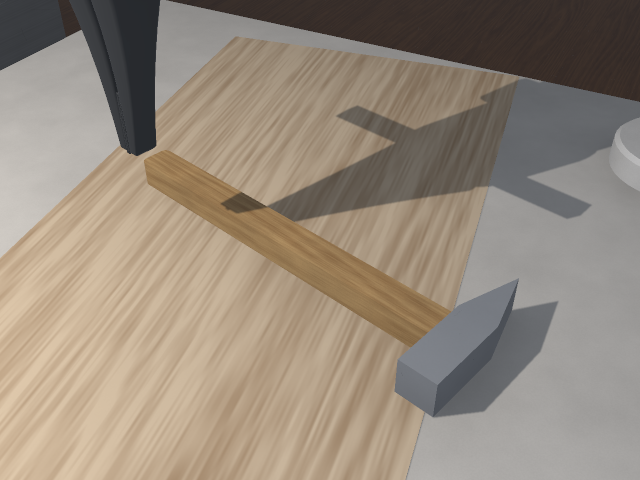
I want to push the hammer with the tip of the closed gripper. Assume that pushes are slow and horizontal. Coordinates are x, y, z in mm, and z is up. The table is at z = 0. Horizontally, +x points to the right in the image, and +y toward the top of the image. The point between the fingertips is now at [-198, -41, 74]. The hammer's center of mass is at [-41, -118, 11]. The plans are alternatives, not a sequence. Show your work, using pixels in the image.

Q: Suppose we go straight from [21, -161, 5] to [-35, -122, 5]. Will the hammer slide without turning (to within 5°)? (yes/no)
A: Center of mass: [427, 328]
Path: [564, 401] to [439, 342]
Looking along the push, its line passes 1 mm right of the center of mass.
That leaves almost no lever to turn it.
Answer: yes

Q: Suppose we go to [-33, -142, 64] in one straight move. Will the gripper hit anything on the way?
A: Path of the gripper's tip: [139, 148] to [463, 283]
Height above the table: 74 mm to 64 mm
Nothing is in the way.
Answer: No.

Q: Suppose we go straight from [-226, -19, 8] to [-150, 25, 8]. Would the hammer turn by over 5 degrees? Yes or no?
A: Center of mass: [427, 328]
Path: [117, 220] to [243, 181]
Looking along the push, its line passes 178 mm left of the center of mass.
Pushing on the left turns it clockwise.
Answer: Yes
